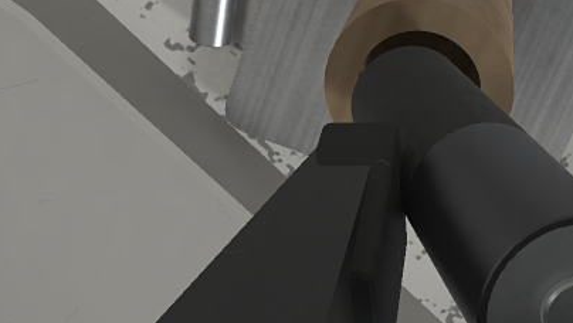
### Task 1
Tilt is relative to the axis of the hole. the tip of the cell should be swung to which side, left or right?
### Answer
right
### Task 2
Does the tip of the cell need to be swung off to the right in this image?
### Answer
Yes.
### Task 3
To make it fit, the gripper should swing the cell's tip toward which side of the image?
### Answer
Right
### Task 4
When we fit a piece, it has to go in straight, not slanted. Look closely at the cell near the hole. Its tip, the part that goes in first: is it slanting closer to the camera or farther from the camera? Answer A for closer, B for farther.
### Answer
B
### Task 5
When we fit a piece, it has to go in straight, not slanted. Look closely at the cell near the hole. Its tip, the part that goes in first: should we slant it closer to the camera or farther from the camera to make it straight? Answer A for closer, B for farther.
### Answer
A
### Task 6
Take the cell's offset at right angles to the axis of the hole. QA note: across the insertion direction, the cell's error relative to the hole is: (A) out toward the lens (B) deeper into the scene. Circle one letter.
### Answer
B
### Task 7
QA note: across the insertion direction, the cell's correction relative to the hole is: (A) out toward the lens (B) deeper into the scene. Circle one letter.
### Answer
A
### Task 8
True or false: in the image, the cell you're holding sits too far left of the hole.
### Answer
True
